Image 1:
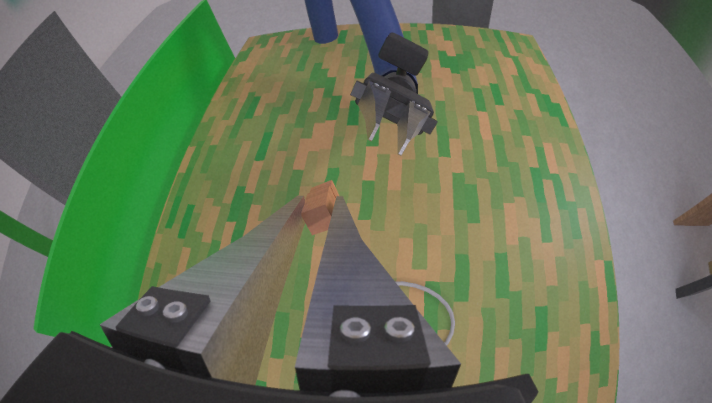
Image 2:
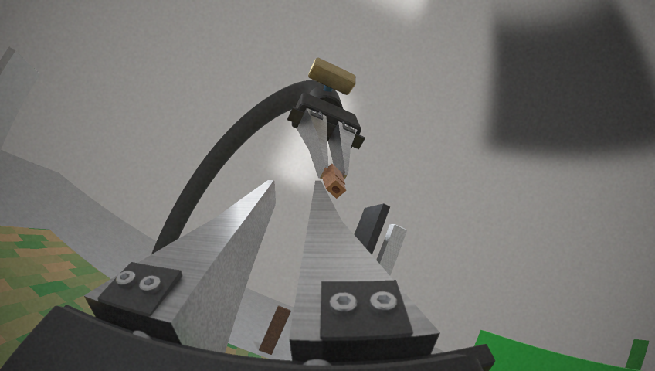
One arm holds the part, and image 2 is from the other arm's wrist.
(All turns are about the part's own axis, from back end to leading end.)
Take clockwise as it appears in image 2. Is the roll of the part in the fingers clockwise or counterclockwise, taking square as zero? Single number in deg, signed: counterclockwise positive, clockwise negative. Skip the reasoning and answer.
-22.7
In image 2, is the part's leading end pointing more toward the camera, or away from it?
Toward
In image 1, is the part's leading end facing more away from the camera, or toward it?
Away
